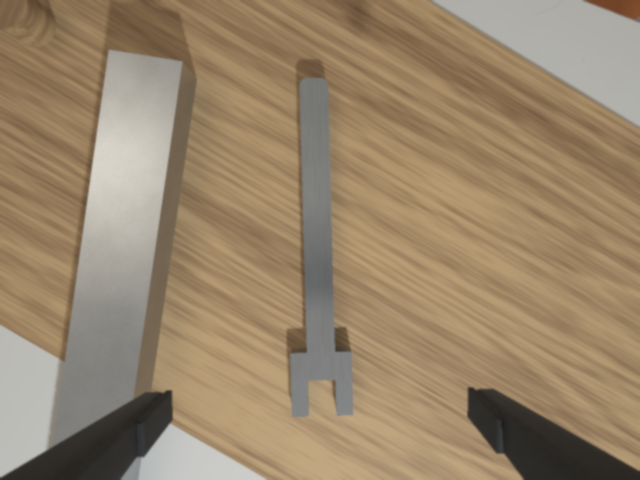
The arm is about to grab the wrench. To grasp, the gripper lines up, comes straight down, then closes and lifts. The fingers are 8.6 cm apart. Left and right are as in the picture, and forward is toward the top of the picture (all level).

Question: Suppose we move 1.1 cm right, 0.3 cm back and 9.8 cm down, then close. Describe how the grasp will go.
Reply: It's held firmly, and lifts cleanly.

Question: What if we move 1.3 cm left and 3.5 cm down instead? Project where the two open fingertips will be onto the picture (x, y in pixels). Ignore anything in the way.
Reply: (172, 364) and (398, 362)

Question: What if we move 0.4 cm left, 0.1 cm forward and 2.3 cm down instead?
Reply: (184, 374) and (429, 371)
